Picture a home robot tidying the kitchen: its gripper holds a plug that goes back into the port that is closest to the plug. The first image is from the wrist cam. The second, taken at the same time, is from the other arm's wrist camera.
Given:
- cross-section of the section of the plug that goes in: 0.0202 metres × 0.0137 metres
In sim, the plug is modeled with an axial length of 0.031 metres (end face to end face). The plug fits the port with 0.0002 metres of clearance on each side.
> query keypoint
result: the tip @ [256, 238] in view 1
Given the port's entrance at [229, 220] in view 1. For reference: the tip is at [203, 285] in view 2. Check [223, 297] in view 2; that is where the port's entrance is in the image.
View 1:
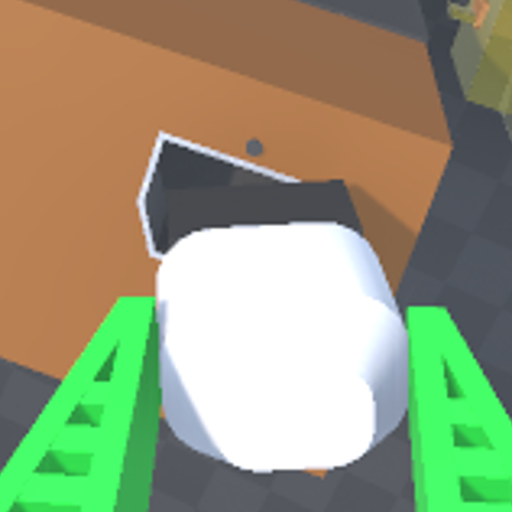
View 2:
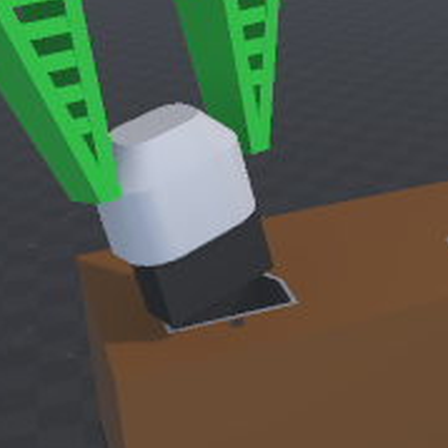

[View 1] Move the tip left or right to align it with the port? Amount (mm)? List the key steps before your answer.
Tip at [256, 238], port at [229, 220]
Gap along the axis ≈ 3.5 mm
Pushed straight in, it lands at [258, 223]
Its miss has a component of 29.2 px right
Scale that way ≈ 8.57 px/mm
Offset = 29.2 / 8.57 = 3.4 mm
Answer: 3.4 mm left
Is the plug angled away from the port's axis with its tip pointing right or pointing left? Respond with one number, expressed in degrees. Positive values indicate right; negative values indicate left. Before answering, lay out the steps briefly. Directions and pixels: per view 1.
Tip at [256, 238]
30 mm back along its center line: [293, 412]
If it were straight, that would be at [236, 401]
The difference has a component of 57.7 px right
At about 11.4 px/mm, that's 57.7 / 11.4 = 5.1 mm
Its rear end leans asin(5.1 / 30) = 10° that way, so its tip points left
Answer: -10
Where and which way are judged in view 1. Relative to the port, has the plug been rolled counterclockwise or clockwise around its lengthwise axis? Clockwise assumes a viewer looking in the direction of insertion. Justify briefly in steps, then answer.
Across its tip, its midline runs from [168, 243] to [344, 233]
Matched to the port, that would run from [172, 216] to [339, 260]
So it's rolled about 20° counterclockwise
Answer: counterclockwise
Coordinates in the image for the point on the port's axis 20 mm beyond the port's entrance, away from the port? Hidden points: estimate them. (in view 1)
[213, 313]
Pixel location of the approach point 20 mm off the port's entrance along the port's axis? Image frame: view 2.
[212, 191]
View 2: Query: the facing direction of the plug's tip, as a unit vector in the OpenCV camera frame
[0.17, 0.90, 0.40]
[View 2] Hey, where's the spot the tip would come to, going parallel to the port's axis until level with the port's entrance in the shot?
[205, 303]
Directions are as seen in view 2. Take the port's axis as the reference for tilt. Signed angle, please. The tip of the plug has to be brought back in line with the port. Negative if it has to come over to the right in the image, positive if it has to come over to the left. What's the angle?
9°
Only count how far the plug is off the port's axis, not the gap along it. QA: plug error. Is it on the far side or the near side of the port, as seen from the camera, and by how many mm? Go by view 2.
Near side, 1.4 mm
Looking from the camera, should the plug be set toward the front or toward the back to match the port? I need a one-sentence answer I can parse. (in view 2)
It should be set toward the back.
